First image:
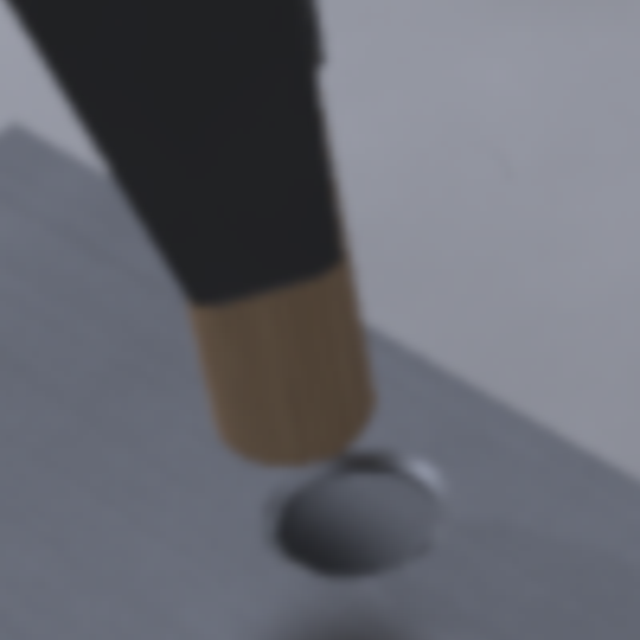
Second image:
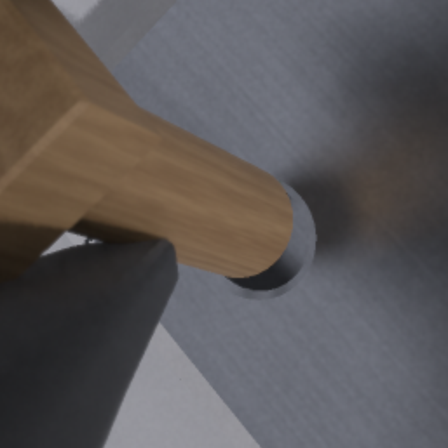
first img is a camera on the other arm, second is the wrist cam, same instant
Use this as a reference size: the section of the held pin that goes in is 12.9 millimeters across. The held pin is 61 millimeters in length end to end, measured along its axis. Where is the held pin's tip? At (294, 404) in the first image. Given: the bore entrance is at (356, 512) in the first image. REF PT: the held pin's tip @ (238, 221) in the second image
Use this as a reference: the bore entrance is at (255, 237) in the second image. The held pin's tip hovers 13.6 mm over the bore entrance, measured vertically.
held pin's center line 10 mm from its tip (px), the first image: (276, 317)
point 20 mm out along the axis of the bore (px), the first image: (321, 318)
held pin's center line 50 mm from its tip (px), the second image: (9, 131)
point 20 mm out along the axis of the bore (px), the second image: (193, 243)
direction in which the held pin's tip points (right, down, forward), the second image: [0.46, 0.25, 0.85]
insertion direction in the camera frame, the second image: [0.46, 0.09, 0.88]
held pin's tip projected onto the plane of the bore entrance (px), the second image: (278, 218)
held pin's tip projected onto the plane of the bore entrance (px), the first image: (319, 535)
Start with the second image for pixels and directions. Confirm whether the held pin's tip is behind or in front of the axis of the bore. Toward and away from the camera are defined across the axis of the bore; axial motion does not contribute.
in front
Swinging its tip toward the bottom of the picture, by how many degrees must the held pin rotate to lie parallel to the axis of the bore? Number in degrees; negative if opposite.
-9.4
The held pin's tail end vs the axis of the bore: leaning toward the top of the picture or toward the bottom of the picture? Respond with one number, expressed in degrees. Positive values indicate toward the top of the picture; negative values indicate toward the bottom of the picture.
9.4
